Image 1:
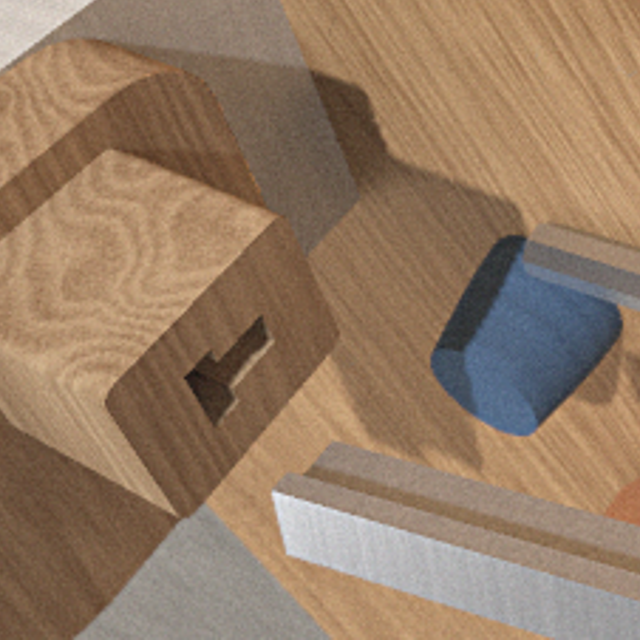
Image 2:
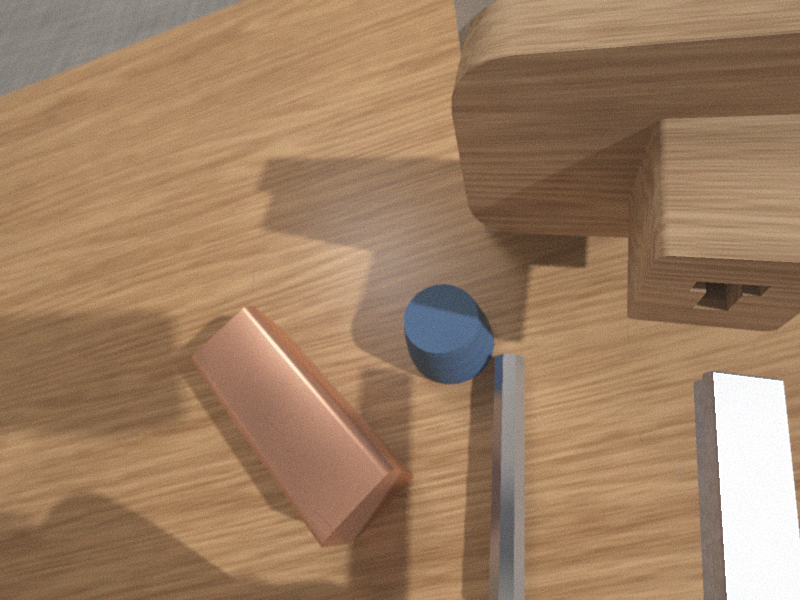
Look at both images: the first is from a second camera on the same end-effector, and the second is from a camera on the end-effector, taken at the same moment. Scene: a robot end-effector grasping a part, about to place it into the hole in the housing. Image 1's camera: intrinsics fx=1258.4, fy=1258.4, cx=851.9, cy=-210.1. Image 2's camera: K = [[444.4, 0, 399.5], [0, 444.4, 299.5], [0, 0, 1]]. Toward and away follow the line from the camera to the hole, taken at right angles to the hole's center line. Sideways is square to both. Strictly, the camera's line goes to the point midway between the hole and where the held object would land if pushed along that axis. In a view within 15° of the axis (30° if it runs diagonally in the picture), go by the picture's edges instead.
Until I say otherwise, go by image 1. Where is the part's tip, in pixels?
(306, 486)
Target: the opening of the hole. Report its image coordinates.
(234, 364)
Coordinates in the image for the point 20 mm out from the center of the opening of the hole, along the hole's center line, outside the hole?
(381, 435)
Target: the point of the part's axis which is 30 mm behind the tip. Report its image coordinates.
(577, 567)
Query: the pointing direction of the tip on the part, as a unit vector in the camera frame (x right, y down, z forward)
[-0.95, -0.08, 0.30]
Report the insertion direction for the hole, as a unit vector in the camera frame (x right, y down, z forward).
[-0.91, -0.18, 0.37]
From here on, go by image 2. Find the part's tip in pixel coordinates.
(725, 378)
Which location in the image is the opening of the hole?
(721, 297)
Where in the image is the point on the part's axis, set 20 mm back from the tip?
(737, 545)
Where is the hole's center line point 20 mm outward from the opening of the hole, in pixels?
(730, 427)
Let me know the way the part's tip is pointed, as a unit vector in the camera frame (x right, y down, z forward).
[0.14, -0.95, 0.28]
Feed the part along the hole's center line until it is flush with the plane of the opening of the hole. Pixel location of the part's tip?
(718, 277)
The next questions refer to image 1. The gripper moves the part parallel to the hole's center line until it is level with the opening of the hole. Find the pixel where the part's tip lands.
(195, 430)
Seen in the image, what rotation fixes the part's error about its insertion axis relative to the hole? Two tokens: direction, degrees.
anticlockwise 13
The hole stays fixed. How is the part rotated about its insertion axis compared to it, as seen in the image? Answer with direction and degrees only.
clockwise 13 degrees
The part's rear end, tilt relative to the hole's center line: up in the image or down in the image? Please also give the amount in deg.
up, 8 degrees
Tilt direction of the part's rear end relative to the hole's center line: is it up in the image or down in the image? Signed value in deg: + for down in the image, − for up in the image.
-8
